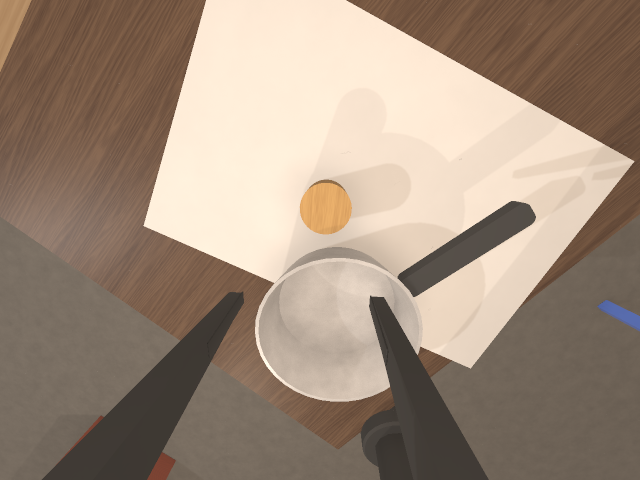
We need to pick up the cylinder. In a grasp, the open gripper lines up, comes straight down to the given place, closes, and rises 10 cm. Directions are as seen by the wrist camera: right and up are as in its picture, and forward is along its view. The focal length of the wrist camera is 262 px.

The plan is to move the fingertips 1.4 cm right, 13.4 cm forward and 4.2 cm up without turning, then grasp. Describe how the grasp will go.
A finger catches its edge, and pushes it aside.

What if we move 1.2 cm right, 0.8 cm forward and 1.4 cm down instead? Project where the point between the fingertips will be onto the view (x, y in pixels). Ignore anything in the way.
[329, 321]

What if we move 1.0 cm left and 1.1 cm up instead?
[287, 277]

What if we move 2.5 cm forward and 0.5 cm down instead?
[308, 297]

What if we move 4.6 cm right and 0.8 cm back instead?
[398, 302]

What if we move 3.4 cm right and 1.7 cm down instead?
[371, 331]

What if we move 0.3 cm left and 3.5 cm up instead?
[299, 232]

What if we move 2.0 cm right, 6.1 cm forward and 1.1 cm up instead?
[337, 266]
